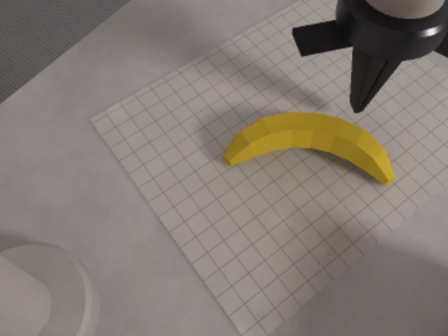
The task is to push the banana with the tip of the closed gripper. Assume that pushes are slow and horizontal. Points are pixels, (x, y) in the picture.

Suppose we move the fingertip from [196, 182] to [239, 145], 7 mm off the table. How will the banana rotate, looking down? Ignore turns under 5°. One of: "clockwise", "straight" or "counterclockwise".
clockwise
